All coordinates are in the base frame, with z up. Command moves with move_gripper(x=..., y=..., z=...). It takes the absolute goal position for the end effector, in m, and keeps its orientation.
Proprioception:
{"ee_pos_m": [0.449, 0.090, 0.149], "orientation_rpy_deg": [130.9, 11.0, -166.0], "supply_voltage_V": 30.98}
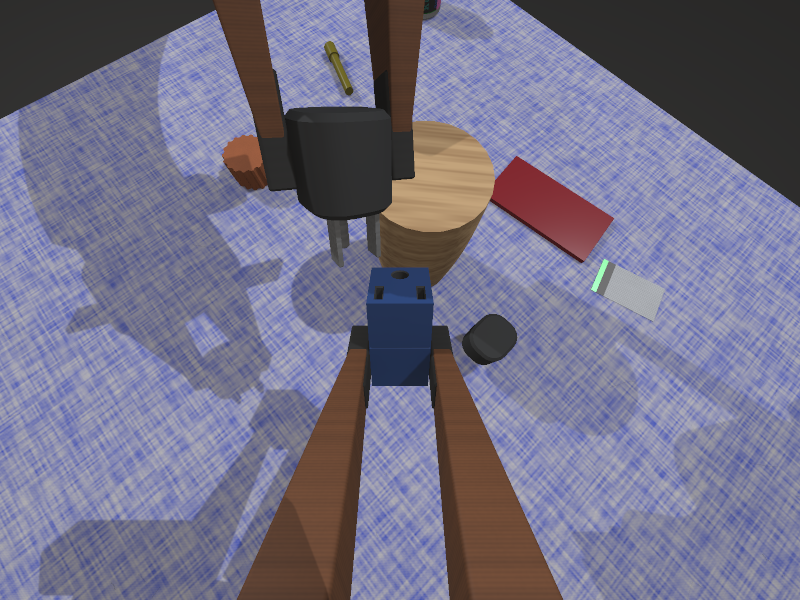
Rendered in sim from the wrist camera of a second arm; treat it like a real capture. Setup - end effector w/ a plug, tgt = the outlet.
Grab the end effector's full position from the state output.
[0.449, 0.090, 0.149]
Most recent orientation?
[130.9, 11.0, -166.0]
